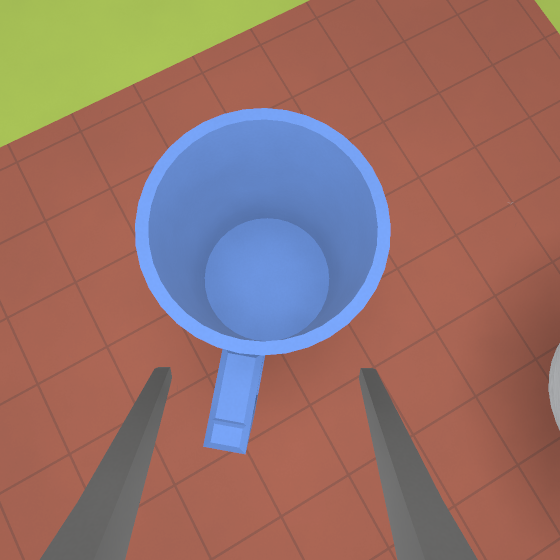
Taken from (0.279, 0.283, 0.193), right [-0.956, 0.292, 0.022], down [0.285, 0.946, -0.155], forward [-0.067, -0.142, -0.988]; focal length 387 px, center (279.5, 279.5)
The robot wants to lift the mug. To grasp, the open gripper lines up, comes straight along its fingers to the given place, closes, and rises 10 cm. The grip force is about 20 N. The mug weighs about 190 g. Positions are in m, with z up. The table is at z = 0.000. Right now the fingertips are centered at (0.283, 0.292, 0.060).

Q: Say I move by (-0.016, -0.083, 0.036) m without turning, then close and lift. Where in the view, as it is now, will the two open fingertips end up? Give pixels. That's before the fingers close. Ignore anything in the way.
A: (120, 68) and (348, 73)

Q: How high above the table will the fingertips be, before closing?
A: 0.096 m

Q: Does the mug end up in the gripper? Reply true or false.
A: false
